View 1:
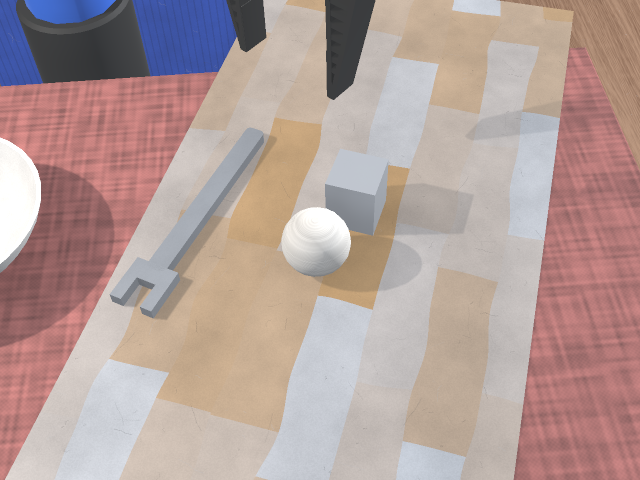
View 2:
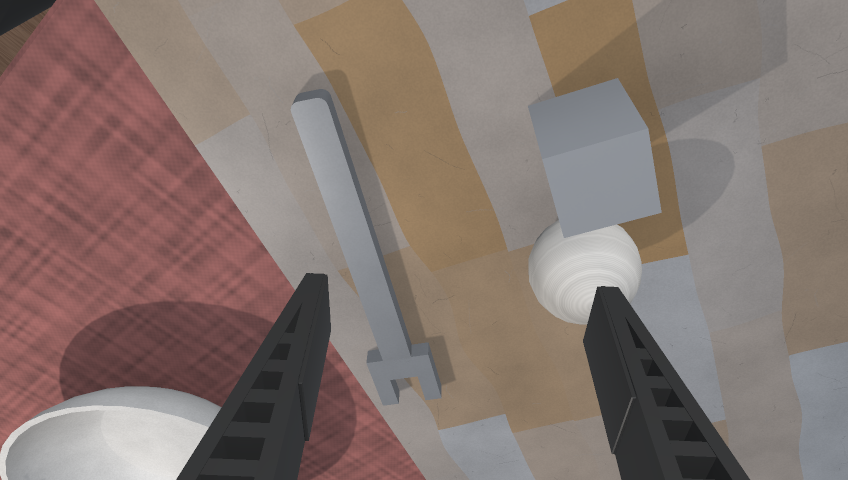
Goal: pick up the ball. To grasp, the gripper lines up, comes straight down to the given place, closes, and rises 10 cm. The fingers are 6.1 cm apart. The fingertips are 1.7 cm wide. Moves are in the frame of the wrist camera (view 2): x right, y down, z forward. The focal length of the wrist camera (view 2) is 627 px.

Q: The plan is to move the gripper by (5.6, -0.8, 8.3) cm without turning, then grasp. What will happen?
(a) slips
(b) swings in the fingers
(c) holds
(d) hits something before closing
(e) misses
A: c

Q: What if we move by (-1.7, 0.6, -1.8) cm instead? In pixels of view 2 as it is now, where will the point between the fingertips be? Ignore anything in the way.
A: (380, 346)

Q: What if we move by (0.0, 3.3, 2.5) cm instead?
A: (454, 419)

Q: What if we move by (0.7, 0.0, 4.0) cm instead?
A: (476, 293)

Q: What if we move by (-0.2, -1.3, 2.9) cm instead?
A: (444, 251)

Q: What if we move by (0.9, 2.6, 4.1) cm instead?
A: (480, 381)

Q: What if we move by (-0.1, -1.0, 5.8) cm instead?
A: (447, 258)

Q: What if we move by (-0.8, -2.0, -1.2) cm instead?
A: (426, 224)
